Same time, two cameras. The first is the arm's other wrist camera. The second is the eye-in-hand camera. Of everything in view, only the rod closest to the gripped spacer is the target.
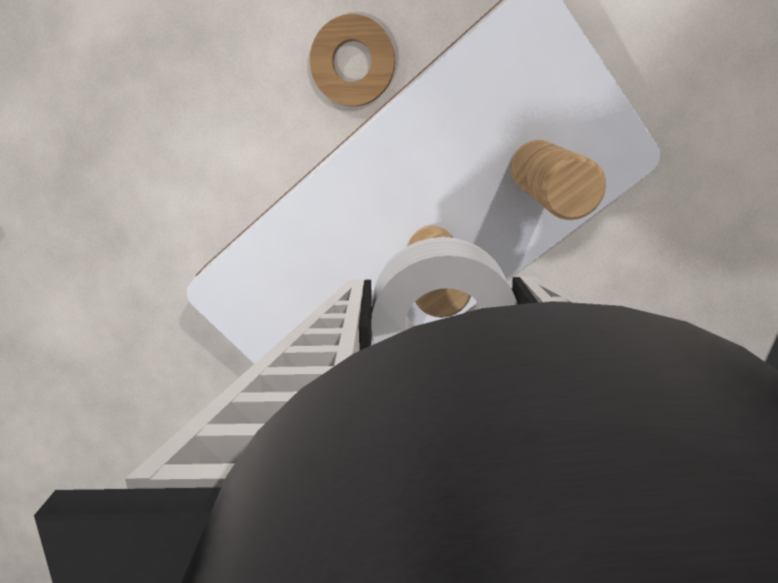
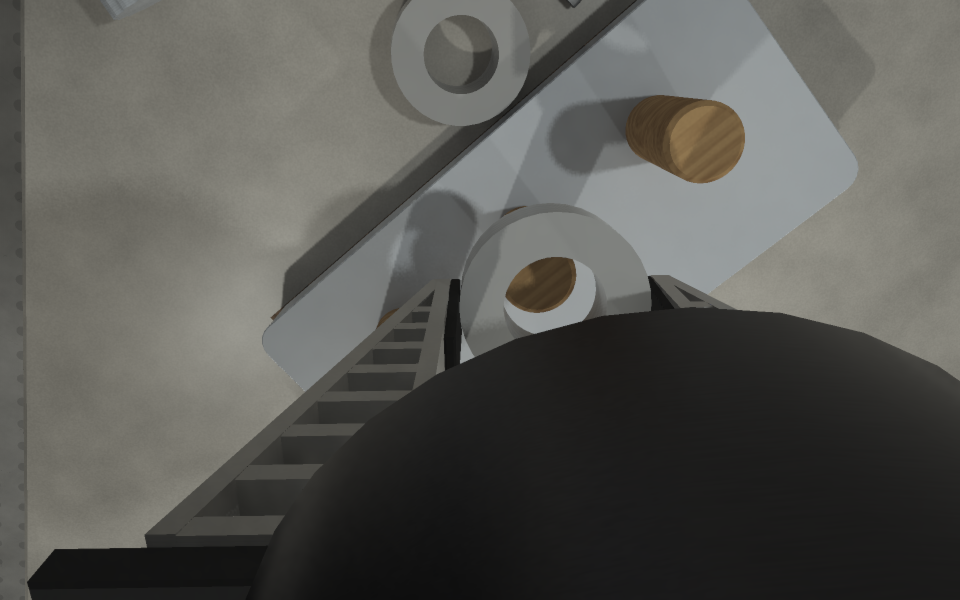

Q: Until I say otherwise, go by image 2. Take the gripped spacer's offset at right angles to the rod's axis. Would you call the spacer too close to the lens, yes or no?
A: No

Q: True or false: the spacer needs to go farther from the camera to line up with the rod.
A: False

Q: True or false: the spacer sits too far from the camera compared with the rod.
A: True

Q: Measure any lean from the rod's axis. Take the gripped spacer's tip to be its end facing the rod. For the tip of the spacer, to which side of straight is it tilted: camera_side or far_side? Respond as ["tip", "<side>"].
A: ["tip", "far_side"]

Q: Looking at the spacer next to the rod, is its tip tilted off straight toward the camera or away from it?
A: Its tip is tilted off away from the camera.

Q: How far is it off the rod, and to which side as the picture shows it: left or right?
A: 1.7 mm to the right
